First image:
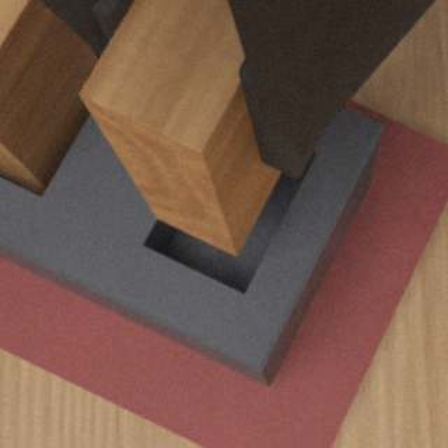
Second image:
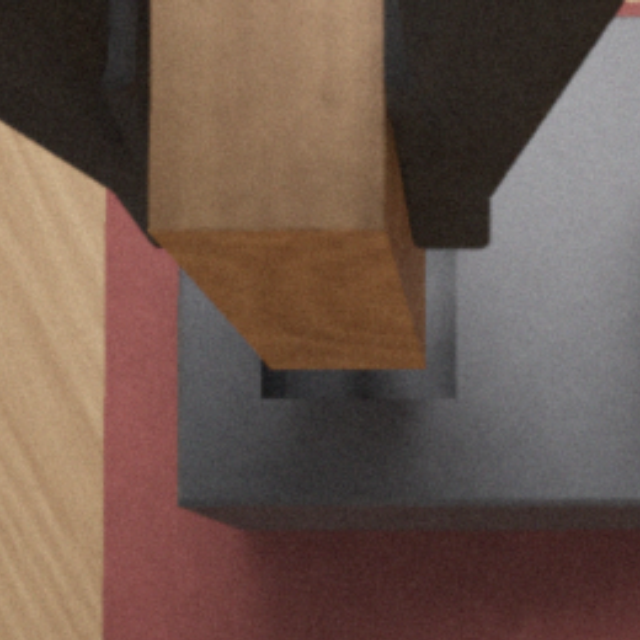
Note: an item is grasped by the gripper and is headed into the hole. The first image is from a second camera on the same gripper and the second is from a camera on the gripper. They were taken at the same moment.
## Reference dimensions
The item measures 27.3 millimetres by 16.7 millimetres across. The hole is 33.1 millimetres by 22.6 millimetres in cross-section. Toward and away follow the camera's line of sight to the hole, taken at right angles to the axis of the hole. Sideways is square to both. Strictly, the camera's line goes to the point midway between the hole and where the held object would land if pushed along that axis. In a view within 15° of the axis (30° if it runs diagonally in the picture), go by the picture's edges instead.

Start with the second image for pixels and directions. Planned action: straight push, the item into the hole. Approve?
Yes. It's lined up and straight, so slide it straight in.
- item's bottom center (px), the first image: (230, 175)
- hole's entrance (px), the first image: (231, 198)
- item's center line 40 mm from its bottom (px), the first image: (200, 60)
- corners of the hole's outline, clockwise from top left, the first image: (218, 106), (317, 152), (244, 294), (142, 245)
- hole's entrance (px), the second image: (359, 256)
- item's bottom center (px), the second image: (348, 244)
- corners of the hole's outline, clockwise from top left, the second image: (261, 115), (456, 115), (456, 399), (260, 399)
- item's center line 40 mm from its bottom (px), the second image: (284, 81)
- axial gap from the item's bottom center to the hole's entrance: 9.0 mm
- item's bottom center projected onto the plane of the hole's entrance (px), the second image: (358, 268)
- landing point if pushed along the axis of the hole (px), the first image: (234, 192)
